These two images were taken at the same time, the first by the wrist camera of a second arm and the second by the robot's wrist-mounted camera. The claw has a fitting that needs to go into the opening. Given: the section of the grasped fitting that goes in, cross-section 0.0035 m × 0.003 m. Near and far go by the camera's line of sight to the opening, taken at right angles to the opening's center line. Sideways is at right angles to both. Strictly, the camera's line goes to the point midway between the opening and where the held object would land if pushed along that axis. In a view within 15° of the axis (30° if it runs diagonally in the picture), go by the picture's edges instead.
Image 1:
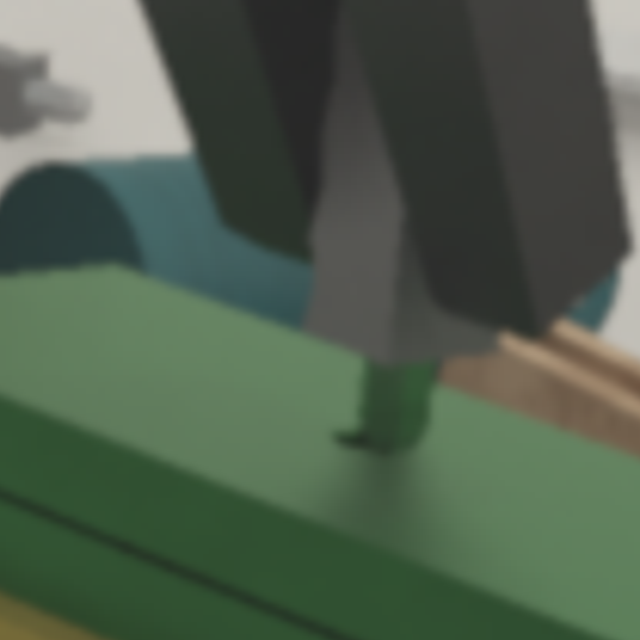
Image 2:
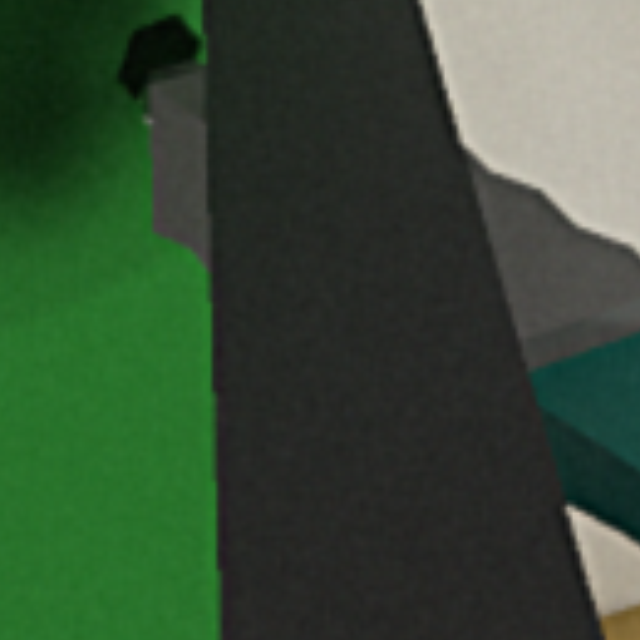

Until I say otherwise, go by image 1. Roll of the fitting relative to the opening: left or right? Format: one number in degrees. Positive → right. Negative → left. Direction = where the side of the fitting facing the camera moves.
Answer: -8
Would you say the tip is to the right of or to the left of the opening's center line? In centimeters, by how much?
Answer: right, 0.09 cm
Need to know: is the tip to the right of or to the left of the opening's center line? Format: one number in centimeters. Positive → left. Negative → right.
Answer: -0.09
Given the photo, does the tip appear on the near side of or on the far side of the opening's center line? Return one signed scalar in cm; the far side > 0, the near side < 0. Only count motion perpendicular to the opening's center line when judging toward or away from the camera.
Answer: -0.09
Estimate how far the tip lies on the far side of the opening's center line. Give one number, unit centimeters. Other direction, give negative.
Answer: -0.09
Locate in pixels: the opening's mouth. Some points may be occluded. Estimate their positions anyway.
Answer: [371, 441]
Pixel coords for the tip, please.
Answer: [390, 445]
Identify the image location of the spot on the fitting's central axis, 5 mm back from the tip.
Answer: [401, 340]
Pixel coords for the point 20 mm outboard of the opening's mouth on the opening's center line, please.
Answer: [432, 19]
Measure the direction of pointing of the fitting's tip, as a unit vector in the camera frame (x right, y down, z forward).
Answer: [-0.10, 0.97, 0.23]
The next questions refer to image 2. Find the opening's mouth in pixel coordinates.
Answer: [160, 61]
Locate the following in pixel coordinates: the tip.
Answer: [165, 91]
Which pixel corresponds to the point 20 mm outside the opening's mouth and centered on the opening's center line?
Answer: [478, 286]
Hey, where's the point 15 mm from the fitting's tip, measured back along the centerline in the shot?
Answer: [384, 246]
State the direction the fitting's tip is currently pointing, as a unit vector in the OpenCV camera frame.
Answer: [-0.52, -0.36, 0.77]
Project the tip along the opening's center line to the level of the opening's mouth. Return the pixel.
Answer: [162, 89]
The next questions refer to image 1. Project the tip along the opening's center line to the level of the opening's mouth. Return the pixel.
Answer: [389, 449]
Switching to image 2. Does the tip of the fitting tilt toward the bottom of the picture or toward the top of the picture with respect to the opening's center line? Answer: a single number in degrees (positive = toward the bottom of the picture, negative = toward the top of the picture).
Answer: 0
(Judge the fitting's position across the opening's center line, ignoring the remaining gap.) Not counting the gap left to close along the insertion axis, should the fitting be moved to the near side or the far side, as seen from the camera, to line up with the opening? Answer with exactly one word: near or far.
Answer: near
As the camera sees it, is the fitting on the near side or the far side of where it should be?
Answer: the far side
